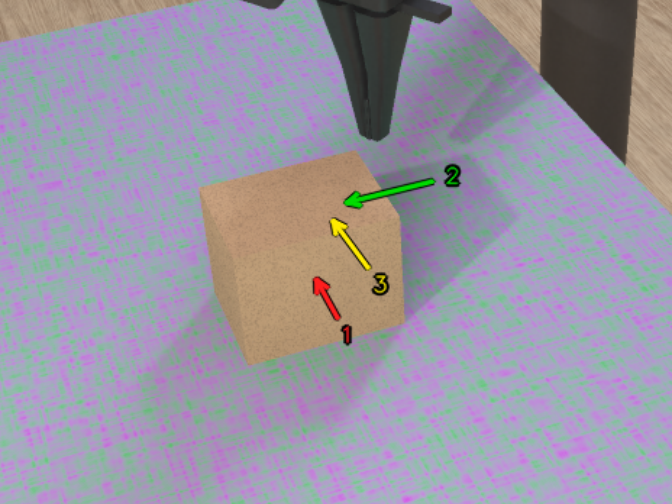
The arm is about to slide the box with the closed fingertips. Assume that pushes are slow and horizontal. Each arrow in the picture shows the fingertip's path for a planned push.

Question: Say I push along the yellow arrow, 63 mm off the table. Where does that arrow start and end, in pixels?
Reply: From [368, 267] to [333, 221]

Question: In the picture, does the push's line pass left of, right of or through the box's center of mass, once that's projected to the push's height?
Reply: Right of it

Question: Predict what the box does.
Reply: It slides, and turns counterclockwise by about 25° (seen from above).
